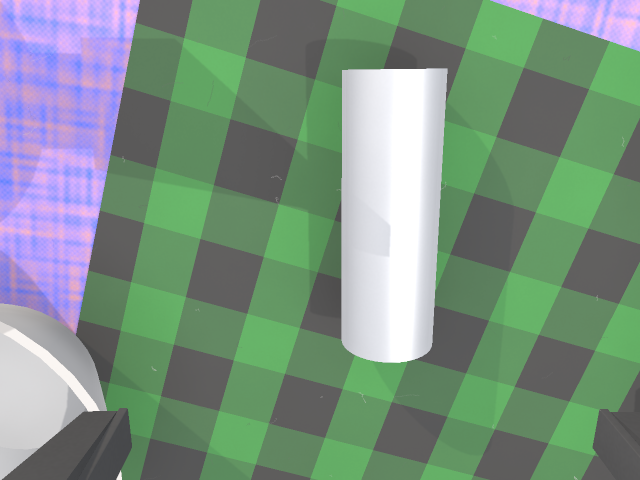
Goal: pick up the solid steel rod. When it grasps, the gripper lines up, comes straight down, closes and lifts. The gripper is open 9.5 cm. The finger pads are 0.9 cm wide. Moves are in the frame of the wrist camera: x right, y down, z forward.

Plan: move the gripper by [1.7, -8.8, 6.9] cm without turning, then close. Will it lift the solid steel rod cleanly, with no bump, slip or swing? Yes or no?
No

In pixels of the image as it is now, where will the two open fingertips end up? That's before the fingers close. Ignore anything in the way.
[254, 89] and [540, 91]

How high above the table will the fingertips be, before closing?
1.5 cm

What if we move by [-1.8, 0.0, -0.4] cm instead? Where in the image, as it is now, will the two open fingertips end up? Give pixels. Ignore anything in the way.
[33, 434] and [517, 435]

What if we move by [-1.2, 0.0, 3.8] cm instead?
[134, 379] and [481, 380]

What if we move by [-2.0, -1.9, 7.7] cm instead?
[148, 294] and [424, 295]

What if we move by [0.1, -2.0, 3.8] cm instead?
[182, 306] and [528, 307]
